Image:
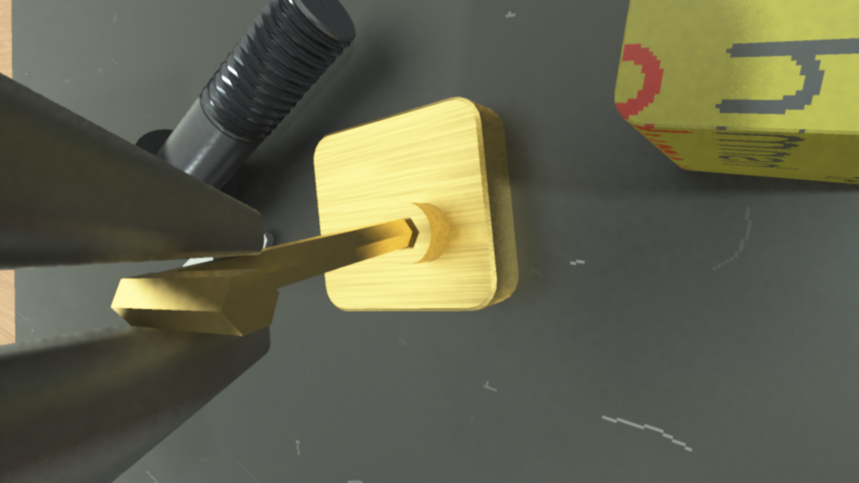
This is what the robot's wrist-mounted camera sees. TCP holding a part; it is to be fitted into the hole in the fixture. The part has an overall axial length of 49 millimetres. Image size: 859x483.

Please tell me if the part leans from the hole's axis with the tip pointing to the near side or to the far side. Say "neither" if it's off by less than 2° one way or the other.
neither
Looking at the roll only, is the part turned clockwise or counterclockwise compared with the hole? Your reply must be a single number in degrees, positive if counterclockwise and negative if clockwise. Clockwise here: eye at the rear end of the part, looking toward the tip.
-2
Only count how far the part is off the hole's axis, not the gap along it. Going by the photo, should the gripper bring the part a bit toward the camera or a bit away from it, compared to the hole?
A bit away from the camera, 2.8 mm.
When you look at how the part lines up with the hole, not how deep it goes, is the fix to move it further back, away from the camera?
Yes
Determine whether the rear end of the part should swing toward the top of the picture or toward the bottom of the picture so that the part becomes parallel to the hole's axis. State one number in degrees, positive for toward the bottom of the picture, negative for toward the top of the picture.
-7
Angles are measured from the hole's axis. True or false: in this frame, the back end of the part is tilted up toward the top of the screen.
False
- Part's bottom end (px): [400, 232]
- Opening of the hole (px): [404, 233]
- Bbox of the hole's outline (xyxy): [391, 218, 417, 248]
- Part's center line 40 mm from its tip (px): [204, 286]
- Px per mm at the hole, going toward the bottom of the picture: 5.0
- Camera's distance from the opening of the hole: 9.4 cm
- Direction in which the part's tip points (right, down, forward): [0.52, -0.17, 0.84]
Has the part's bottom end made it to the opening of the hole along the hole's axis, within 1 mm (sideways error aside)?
No
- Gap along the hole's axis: 5.2 mm
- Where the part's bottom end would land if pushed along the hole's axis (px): [415, 231]
